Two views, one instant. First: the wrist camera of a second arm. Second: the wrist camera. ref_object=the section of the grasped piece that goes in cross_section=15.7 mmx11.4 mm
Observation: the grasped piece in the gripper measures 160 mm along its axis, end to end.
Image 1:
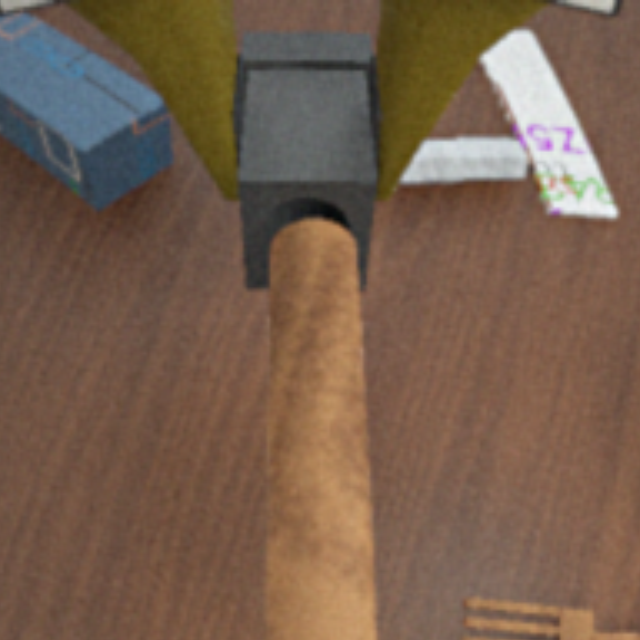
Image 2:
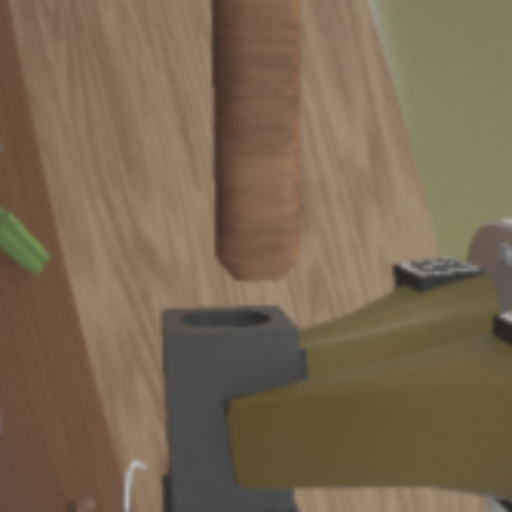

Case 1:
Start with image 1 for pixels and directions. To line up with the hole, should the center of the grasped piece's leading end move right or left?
Left
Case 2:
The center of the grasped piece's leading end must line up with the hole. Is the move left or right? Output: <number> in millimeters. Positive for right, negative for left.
-0.9
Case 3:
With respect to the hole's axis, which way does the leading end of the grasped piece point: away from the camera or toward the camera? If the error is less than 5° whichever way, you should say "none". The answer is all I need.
none
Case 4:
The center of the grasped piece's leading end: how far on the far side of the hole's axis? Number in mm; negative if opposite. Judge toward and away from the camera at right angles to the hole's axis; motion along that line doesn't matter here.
-5.8
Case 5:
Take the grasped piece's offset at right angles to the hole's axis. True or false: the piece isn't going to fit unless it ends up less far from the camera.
False
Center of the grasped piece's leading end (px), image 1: (313, 242)
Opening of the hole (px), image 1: (306, 238)
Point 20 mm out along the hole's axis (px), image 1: (306, 329)
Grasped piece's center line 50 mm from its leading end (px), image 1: (319, 554)
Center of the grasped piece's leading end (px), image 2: (258, 277)
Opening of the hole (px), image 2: (226, 318)
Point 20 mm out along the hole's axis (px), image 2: (225, 211)
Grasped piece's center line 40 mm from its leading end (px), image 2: (257, 58)
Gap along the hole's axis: 7.8 mm
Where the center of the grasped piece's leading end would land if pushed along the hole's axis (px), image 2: (257, 318)
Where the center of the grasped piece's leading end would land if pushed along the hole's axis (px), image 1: (312, 210)
